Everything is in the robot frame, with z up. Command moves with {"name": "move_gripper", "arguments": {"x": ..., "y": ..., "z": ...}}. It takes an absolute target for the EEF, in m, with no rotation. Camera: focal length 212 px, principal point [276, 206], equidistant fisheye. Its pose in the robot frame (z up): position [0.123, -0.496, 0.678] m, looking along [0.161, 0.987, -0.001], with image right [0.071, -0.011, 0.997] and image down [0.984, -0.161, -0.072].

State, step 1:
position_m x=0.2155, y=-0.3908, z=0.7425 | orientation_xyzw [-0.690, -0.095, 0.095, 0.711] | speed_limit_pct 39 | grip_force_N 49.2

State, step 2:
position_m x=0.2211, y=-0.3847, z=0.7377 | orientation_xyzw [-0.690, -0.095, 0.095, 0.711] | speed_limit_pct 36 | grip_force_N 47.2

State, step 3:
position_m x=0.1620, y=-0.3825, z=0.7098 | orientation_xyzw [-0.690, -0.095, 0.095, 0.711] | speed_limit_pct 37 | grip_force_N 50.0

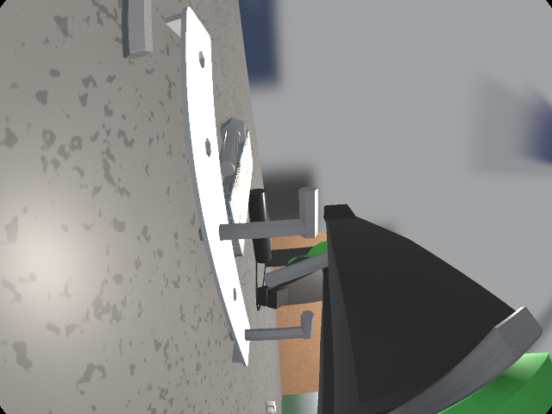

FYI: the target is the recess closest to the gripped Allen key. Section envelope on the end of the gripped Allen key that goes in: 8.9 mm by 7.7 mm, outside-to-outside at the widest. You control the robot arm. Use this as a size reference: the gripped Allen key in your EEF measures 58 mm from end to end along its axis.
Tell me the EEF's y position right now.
-0.3825 m
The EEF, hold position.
{"name": "move_gripper", "arguments": {"x": 0.1620, "y": -0.3825, "z": 0.7098}}
